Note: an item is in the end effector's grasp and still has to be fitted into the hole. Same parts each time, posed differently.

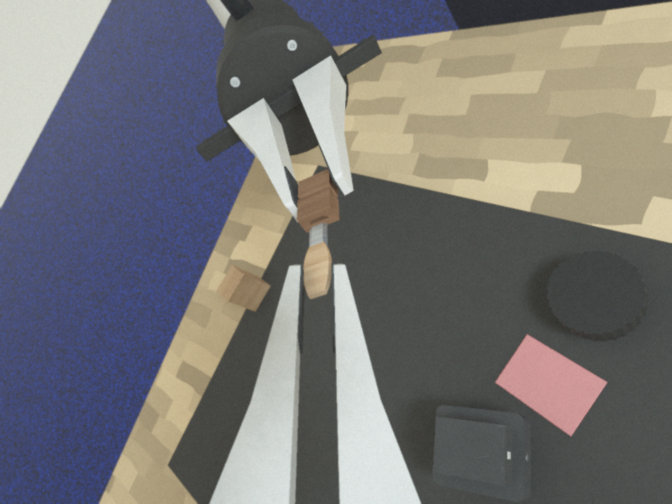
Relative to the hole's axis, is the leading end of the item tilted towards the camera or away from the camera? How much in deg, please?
0°
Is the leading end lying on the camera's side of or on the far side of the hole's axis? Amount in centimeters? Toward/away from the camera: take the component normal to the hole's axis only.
0.00 cm
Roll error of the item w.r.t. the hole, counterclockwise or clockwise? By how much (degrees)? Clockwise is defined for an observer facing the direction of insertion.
0°
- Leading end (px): (317, 225)
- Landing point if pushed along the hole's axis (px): (317, 219)

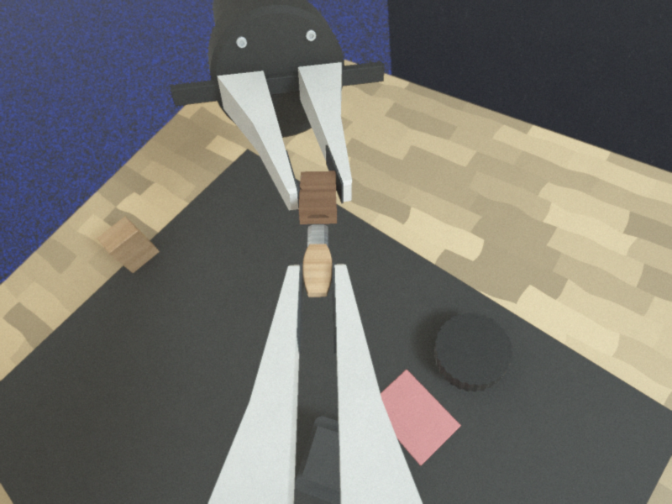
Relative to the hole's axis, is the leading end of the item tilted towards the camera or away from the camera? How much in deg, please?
0°
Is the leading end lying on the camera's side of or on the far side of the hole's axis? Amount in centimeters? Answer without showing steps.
0.00 cm
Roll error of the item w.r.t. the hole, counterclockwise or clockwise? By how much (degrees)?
0°
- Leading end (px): (317, 225)
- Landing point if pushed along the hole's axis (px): (318, 216)

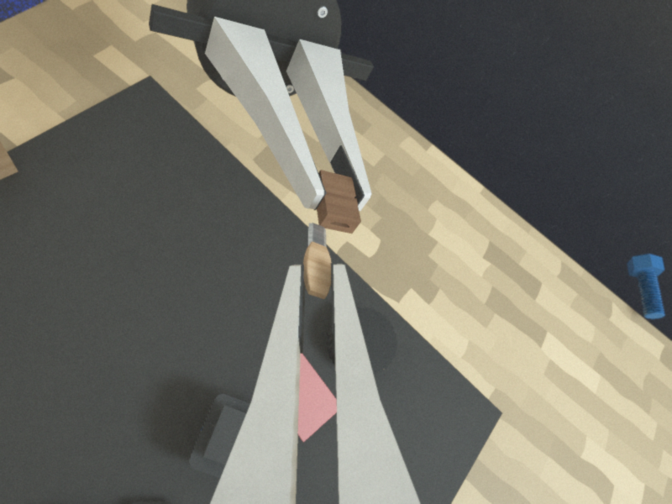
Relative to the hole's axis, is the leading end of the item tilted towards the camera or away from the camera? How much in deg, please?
8° away
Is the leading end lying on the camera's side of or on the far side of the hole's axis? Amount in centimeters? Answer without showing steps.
0.21 cm to the camera's side
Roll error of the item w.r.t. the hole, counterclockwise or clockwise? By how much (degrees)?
5° clockwise
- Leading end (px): (318, 225)
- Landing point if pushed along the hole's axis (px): (317, 224)

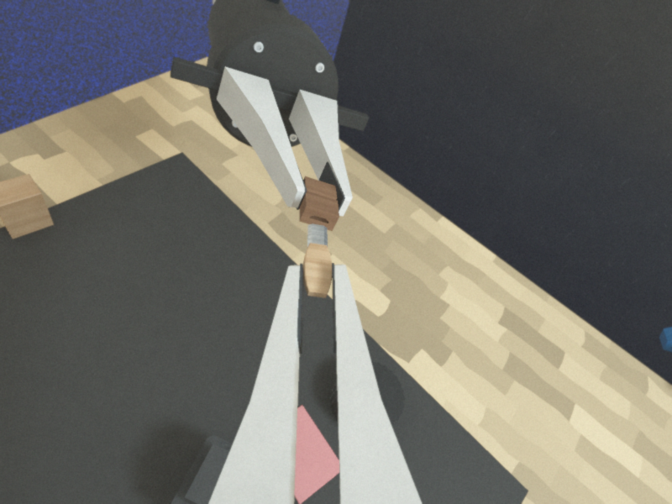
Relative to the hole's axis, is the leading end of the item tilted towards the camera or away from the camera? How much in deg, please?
7° towards
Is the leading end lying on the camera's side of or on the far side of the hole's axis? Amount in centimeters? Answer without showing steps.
0.46 cm to the camera's side
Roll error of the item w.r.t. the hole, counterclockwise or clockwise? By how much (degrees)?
9° counterclockwise
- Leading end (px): (317, 225)
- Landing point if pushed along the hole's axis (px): (316, 209)

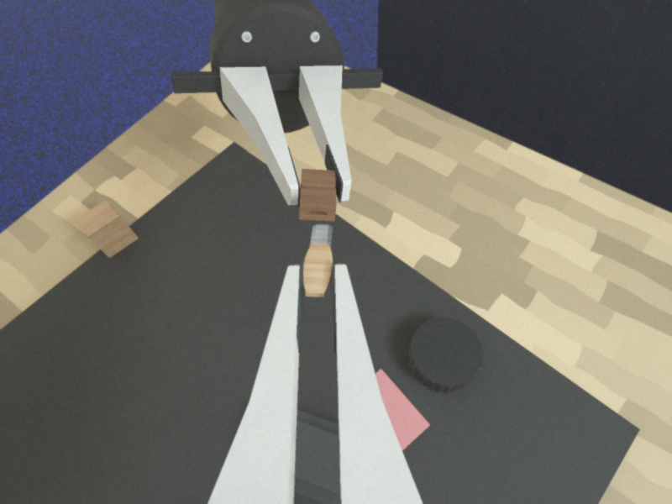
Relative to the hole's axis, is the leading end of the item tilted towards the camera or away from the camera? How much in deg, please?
0°
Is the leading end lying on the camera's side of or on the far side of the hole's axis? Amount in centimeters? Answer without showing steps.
0.29 cm to the camera's side
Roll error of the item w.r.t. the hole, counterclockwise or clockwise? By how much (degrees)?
5° counterclockwise
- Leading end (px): (322, 225)
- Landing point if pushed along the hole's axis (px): (322, 207)
